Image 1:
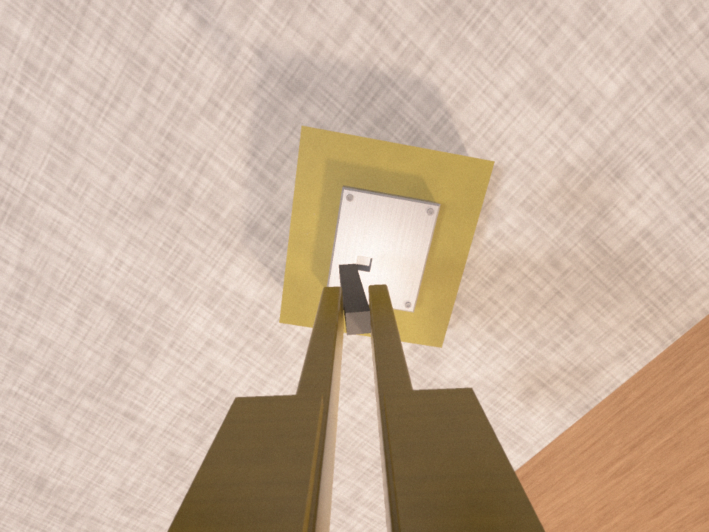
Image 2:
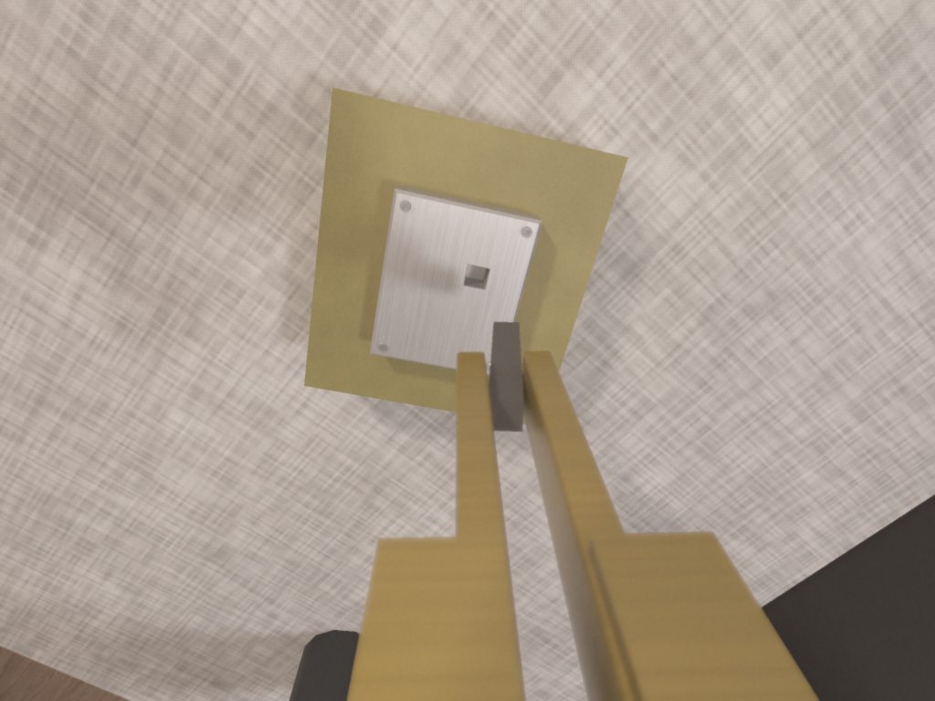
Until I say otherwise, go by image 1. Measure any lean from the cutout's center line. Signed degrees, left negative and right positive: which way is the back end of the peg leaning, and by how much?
+5°

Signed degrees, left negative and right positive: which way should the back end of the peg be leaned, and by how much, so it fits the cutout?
-5°

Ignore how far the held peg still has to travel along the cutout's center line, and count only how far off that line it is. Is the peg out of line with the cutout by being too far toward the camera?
Yes

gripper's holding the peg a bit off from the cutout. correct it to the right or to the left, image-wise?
to the right

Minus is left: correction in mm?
9 mm

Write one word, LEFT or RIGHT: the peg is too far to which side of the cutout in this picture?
LEFT

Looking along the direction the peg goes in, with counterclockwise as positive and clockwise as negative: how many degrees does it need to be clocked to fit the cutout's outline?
-13°
